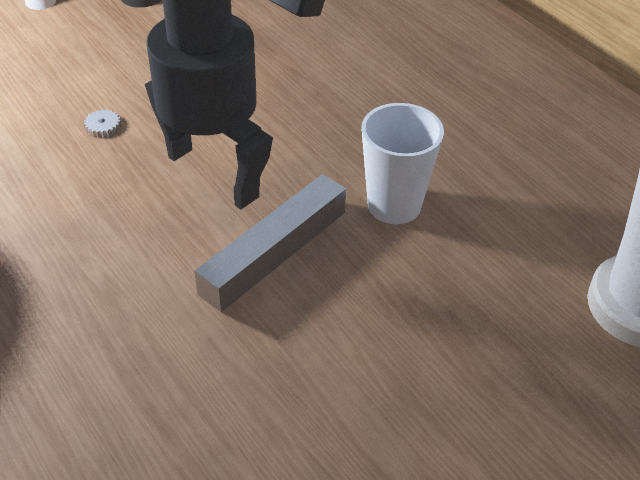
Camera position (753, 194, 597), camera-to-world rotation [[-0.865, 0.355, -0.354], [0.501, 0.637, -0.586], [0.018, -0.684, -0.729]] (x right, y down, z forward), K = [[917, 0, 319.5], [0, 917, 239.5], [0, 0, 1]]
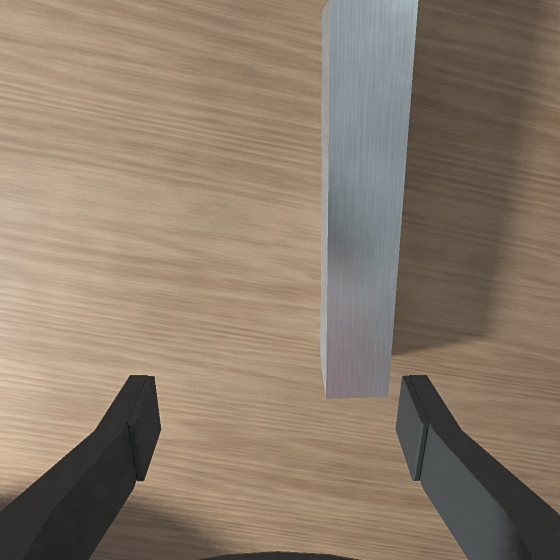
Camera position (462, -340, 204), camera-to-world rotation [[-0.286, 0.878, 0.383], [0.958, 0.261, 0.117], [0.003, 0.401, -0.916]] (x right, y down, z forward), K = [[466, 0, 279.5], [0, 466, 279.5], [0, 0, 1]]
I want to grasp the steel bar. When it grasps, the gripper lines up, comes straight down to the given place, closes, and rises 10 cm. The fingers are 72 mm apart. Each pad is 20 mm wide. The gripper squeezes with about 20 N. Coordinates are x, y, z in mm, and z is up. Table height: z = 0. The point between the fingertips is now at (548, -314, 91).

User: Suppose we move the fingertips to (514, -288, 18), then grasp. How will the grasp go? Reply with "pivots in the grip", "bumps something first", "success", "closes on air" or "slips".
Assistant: success
